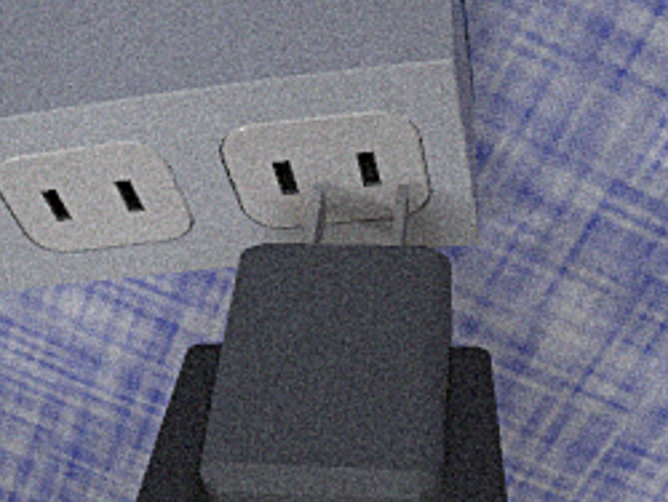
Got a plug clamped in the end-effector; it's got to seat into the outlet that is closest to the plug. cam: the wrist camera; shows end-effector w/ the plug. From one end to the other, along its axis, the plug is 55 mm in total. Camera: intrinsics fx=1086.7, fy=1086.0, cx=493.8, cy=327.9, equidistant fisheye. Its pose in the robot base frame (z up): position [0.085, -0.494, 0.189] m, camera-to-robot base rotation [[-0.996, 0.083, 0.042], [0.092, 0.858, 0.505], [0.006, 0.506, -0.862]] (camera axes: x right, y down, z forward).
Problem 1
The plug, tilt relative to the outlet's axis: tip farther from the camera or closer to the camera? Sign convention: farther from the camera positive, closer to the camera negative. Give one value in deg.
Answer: 0.9
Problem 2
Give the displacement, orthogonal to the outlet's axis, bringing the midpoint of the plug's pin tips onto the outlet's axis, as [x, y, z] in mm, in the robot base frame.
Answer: [4.4, -4.4, 2.1]
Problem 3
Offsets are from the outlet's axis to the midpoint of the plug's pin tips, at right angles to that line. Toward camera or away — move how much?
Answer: 3.8 mm toward the camera.
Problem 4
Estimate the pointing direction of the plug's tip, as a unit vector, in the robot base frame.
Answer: [-0.06, -0.40, -0.91]
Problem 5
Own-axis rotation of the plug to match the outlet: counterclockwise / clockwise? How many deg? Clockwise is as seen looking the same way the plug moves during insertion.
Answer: 5.7° counterclockwise
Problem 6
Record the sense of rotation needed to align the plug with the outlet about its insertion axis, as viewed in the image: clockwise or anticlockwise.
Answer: anticlockwise
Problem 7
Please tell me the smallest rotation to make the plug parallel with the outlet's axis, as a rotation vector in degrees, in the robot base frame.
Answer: [-2, -3, 2]
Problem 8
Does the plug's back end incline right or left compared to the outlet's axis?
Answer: Left
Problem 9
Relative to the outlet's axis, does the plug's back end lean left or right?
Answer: Left
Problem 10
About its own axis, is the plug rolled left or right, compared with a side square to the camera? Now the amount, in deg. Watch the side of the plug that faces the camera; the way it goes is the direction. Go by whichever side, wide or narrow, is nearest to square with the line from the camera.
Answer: 9.3° left
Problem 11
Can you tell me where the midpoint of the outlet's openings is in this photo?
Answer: [327, 173]
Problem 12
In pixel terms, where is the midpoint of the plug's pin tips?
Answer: [361, 195]
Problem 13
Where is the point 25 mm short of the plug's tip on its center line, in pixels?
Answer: [344, 329]
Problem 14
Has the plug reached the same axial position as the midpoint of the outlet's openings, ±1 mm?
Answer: Yes
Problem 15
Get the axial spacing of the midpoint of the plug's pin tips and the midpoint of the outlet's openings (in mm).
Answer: 0.6
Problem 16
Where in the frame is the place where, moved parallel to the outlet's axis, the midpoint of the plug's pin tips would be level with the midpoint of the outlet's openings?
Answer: [361, 192]
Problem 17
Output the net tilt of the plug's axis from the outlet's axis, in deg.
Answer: 3.9
